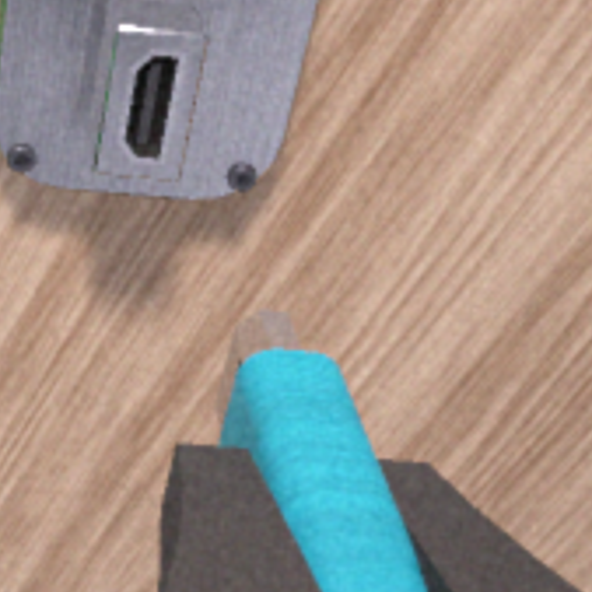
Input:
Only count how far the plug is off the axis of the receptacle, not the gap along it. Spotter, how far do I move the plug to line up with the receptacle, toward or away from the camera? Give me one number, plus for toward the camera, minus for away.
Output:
+6 mm

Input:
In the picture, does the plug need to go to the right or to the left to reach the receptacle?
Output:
It needs to go to the left.

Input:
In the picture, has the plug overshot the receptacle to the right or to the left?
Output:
It has overshot to the right.
